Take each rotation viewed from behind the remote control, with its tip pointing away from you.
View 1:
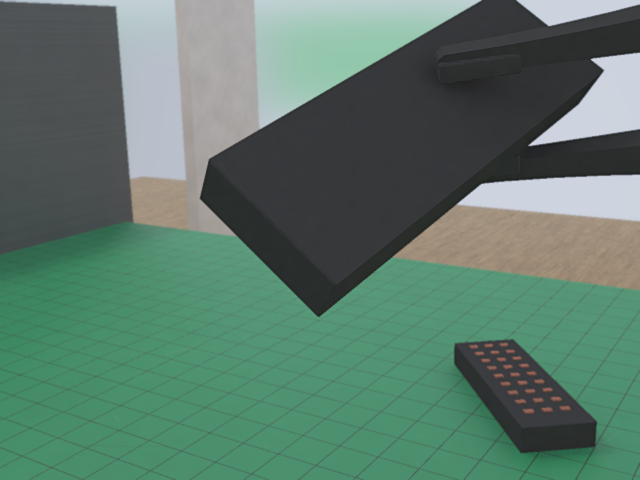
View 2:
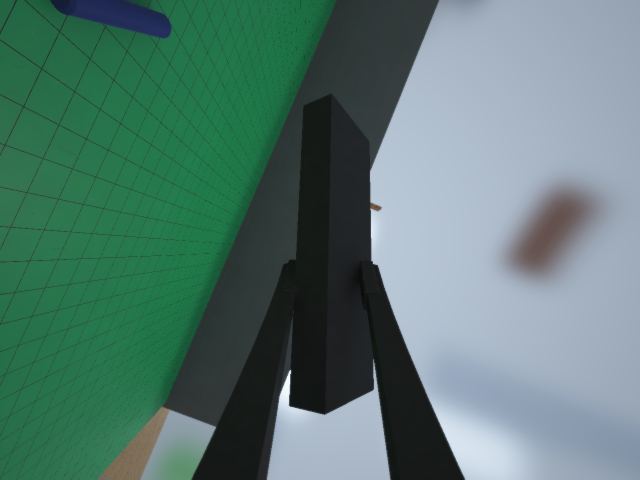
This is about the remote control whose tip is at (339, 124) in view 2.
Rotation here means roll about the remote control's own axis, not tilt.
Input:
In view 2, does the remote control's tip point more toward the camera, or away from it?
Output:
Away

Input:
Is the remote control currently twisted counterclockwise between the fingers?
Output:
Yes
